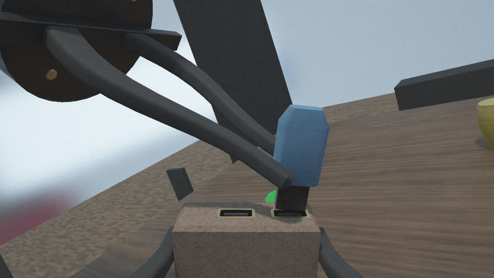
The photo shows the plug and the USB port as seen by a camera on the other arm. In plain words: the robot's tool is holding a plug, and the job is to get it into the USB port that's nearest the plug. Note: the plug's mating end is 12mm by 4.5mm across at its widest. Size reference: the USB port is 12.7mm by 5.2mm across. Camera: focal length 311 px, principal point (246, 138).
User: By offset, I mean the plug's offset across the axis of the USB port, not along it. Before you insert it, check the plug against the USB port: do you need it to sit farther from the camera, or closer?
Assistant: Closer

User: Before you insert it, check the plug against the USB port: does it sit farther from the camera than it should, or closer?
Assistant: Farther

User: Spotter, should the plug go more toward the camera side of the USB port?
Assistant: Yes

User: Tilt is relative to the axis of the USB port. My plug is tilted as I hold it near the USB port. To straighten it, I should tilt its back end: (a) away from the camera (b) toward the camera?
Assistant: a

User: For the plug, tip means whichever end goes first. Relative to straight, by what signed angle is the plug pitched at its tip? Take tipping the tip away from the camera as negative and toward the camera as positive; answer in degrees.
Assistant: -2°

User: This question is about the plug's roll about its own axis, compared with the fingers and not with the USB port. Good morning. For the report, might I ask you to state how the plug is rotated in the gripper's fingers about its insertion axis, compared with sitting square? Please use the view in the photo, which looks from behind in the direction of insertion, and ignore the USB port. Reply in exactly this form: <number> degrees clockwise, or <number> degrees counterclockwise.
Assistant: 26 degrees counterclockwise

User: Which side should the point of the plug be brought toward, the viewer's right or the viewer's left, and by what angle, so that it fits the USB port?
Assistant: The viewer's right, 6°
